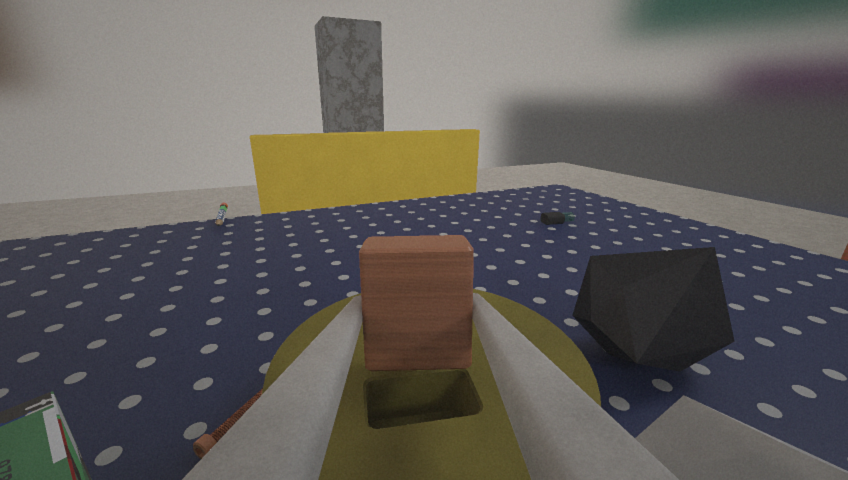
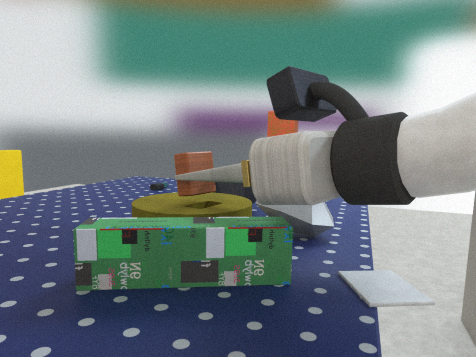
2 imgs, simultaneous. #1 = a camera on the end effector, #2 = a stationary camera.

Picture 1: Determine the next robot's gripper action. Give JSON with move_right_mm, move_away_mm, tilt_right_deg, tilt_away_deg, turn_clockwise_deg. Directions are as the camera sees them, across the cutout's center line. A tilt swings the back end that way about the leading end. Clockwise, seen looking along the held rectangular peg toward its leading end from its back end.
{"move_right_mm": 1.2, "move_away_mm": -8.7, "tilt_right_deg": 1, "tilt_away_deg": -8, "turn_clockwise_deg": -9}
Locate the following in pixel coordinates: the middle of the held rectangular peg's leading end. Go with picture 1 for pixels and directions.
(418, 355)
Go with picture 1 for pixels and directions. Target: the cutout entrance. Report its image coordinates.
(421, 394)
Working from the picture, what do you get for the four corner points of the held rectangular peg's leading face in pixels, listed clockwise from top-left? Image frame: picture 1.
(373, 344), (461, 342), (469, 368), (367, 371)
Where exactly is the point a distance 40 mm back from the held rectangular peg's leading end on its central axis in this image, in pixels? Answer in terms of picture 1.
(416, 253)
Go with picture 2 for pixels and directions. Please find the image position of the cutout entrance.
(203, 204)
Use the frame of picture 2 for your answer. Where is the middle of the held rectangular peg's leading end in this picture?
(197, 194)
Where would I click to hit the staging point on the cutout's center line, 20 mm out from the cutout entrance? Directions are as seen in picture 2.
(203, 185)
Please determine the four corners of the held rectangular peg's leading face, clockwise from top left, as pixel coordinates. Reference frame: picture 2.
(178, 196), (203, 192), (215, 191), (190, 196)
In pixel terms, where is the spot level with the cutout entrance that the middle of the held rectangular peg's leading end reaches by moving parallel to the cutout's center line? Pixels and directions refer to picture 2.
(197, 203)
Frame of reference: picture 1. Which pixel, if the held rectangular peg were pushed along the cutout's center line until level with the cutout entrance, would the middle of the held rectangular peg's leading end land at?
(417, 377)
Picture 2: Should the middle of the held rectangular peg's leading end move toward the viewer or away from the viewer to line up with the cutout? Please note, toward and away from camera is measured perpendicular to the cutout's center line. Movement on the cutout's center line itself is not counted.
Toward
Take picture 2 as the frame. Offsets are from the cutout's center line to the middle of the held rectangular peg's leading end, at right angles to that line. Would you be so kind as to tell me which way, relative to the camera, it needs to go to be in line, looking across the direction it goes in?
Toward the camera
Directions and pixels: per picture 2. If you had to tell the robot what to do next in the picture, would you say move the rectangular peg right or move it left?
I'd say move it right.
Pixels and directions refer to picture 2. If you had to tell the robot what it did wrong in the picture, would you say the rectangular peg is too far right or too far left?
I'd say it's too far left.
